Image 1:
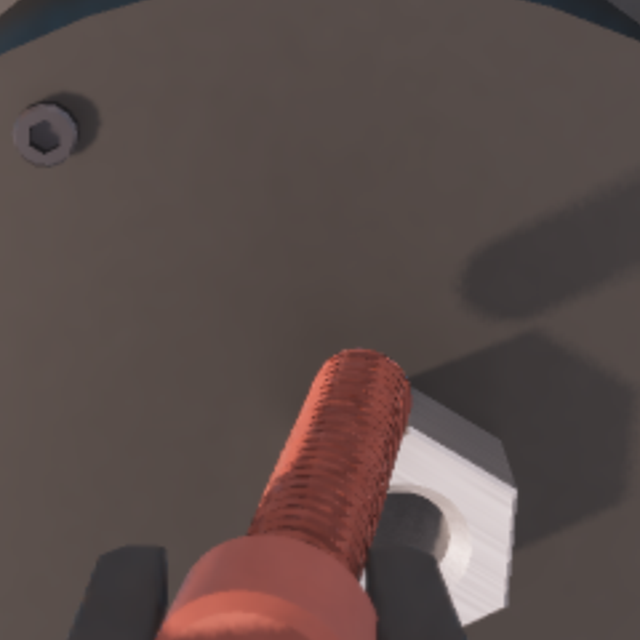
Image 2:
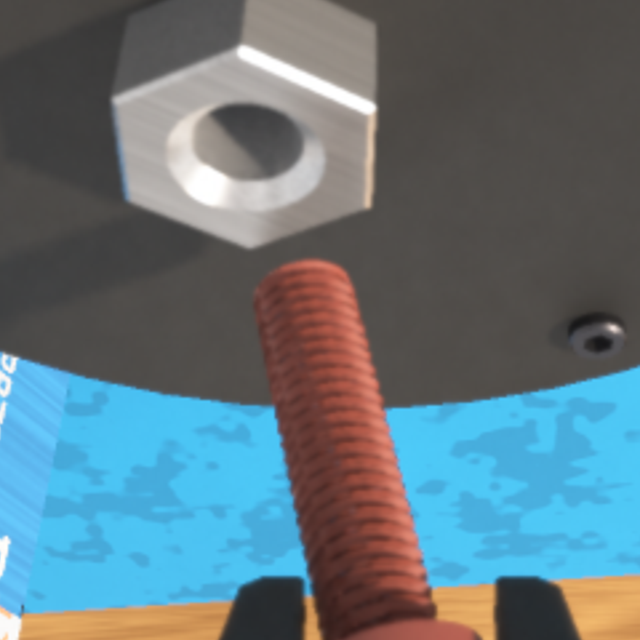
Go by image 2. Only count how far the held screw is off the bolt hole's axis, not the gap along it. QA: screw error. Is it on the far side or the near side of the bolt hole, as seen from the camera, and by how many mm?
Far side, 14 mm

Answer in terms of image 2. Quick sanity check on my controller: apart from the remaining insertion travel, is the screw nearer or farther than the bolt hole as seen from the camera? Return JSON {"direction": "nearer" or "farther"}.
{"direction": "farther"}

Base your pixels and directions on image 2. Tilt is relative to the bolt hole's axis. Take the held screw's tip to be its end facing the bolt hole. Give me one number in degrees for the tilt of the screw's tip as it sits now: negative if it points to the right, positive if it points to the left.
+13°

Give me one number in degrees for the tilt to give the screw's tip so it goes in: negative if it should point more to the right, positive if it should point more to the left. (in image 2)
-13°

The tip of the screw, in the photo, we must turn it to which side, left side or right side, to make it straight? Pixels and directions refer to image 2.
right

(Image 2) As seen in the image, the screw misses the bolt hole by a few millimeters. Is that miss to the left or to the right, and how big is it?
To the right, 5 mm

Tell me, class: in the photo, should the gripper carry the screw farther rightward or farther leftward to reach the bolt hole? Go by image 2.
It should carry it farther leftward.

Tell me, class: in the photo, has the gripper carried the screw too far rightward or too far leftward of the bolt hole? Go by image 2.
It has carried it too far rightward.

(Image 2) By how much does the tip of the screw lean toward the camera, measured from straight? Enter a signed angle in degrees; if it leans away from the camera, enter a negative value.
-3°

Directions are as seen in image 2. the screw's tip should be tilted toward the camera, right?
yes
